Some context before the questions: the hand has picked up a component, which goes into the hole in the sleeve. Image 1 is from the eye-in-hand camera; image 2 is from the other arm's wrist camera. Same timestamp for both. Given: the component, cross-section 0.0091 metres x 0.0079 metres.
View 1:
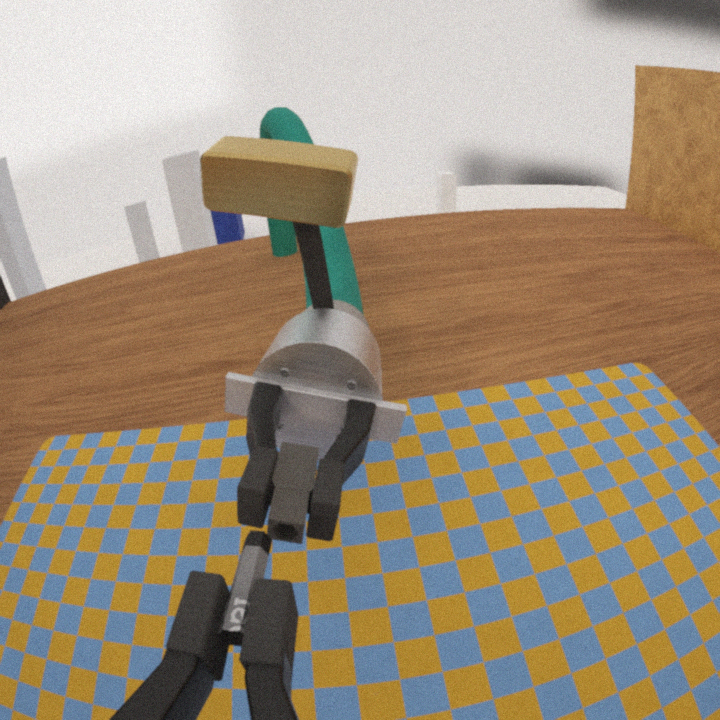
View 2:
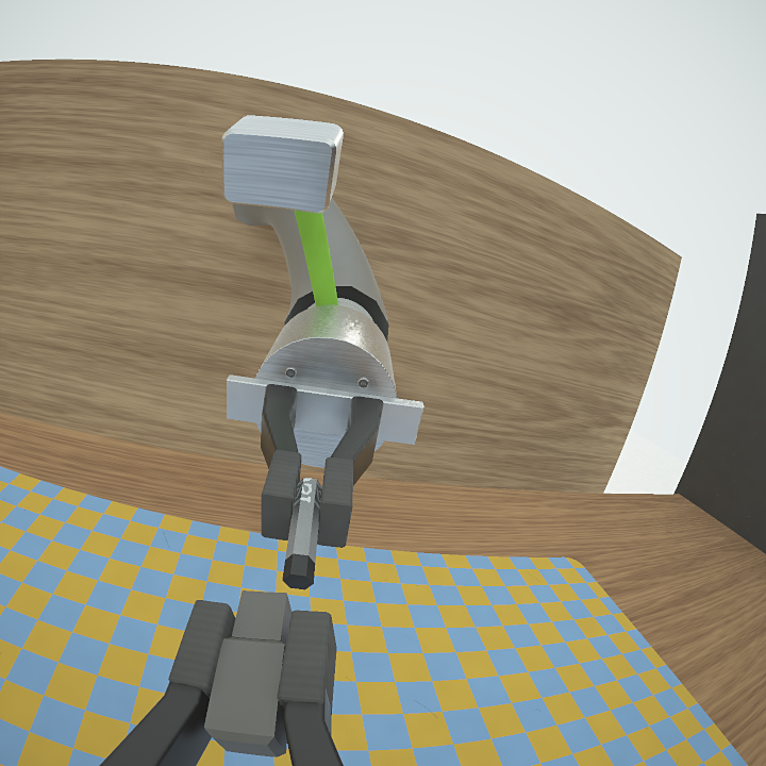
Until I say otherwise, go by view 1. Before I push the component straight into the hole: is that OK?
Not yet. Swing the component's tail end 5.6 degrees farther from the camera, pivoting on its tip. Turn it 10.0 degrees clockwise, as seen from its tail end. Move the component 8.2 mm right and 1.0 mm farther from the camera. Then slide it straight in.
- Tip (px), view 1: (258, 539)
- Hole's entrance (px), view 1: (285, 531)
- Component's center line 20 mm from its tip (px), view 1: (247, 584)
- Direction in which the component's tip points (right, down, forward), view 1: [-0.02, -0.32, 0.95]
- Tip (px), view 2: (297, 582)
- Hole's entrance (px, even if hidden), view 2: (268, 602)
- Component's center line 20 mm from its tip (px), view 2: (304, 529)
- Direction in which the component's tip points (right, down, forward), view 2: [0.03, 0.52, -0.85]
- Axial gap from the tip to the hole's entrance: 6.7 mm
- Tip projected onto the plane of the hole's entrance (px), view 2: (295, 600)
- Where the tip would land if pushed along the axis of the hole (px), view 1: (262, 524)
